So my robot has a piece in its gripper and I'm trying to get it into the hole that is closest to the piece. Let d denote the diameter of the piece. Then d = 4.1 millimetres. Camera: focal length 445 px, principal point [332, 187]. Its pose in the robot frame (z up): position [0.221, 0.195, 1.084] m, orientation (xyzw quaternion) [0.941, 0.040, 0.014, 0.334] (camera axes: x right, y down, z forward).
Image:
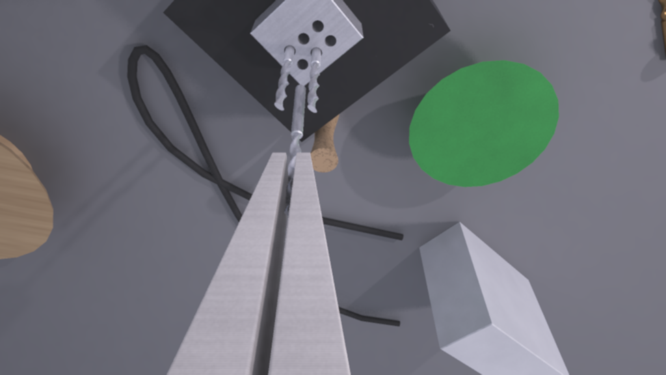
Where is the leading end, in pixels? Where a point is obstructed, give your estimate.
[300, 88]
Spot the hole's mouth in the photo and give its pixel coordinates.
[302, 64]
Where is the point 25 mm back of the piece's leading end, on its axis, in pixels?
[297, 126]
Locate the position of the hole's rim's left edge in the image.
[297, 63]
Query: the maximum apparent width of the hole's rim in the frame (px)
11 px
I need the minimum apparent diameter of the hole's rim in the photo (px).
11 px
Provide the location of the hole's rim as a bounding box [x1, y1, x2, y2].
[297, 58, 308, 69]
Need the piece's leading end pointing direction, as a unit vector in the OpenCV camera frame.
[0.00, -0.70, 0.71]
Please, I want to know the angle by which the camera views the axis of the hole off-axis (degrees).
24°
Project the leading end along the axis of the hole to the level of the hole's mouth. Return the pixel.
[304, 59]
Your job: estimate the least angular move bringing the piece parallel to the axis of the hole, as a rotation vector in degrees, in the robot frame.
[-6, -1, 0]
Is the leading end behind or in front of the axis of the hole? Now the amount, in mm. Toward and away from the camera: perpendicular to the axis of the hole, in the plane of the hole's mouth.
In front, 2.6 mm
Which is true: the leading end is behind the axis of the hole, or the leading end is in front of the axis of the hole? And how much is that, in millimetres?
In front, 2.6 mm
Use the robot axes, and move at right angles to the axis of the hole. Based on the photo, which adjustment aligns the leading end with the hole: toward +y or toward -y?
-y
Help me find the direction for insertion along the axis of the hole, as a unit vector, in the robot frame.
[0.00, 0.00, -1.00]
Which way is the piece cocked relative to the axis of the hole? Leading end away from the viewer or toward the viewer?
Toward
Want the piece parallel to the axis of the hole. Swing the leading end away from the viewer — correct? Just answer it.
Yes
